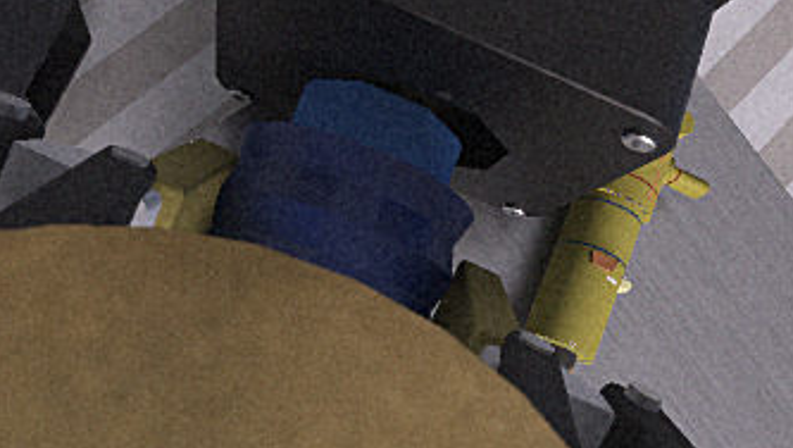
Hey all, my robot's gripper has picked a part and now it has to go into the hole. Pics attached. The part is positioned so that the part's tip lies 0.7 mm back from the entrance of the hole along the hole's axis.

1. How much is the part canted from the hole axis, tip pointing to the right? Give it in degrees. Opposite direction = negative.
+0.1

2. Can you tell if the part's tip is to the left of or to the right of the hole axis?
Left

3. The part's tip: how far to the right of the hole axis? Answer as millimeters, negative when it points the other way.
-6
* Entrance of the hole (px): (418, 127)
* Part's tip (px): (381, 119)
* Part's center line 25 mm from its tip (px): (327, 257)
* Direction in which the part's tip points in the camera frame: [0.34, -0.90, 0.26]
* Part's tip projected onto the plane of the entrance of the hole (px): (383, 115)
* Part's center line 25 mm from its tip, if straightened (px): (327, 257)
